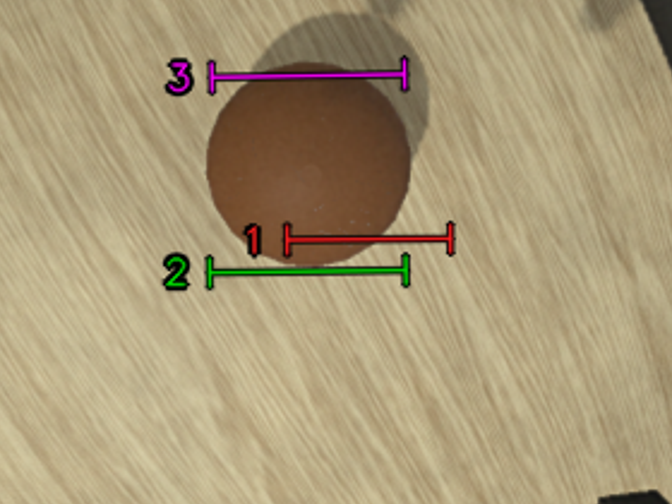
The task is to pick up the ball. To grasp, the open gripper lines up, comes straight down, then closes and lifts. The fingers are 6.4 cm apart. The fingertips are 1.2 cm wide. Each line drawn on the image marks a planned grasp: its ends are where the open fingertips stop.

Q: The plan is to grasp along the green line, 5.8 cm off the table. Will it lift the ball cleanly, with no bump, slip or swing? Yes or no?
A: No
